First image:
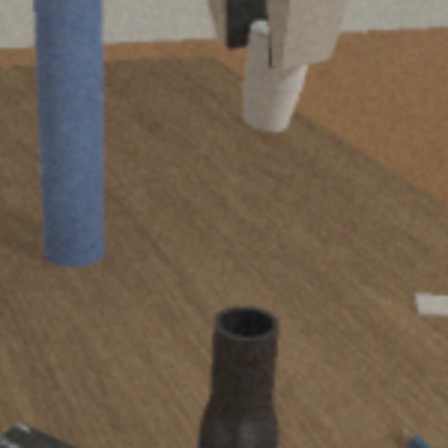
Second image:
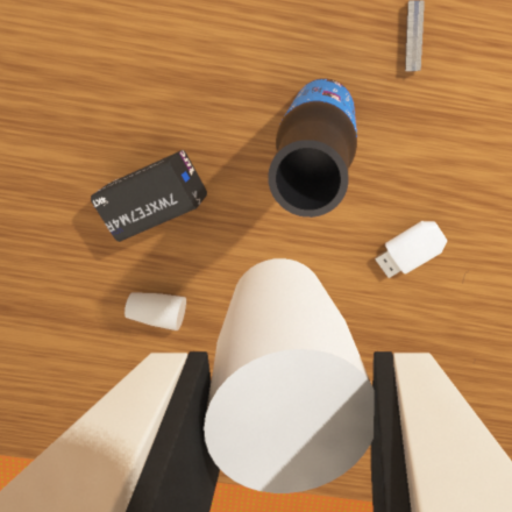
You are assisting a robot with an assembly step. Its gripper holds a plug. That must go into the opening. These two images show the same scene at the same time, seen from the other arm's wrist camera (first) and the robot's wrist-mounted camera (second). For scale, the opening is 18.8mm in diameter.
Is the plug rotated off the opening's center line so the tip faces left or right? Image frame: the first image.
left

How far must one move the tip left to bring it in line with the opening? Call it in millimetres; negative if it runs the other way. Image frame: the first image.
1

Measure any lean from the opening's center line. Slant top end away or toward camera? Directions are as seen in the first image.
away

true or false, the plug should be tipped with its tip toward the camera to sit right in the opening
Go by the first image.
true

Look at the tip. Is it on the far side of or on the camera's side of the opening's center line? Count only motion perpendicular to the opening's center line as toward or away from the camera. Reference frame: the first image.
far side

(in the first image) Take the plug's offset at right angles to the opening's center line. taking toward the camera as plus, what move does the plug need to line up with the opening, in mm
+1 mm
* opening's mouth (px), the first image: (246, 322)
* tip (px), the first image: (265, 120)
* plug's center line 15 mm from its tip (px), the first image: (273, 76)
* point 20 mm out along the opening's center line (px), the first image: (250, 272)
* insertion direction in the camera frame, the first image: [-0.07, 0.90, 0.44]
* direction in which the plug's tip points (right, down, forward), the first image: [-0.18, 0.82, 0.55]
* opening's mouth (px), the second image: (308, 179)
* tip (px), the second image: (278, 299)
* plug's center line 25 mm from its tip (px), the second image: (291, 400)
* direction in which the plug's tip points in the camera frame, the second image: [-0.17, -0.32, 0.93]
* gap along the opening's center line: 74 mm
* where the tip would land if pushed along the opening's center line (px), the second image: (308, 174)
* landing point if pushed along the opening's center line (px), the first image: (250, 321)

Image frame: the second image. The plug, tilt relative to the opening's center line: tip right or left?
left
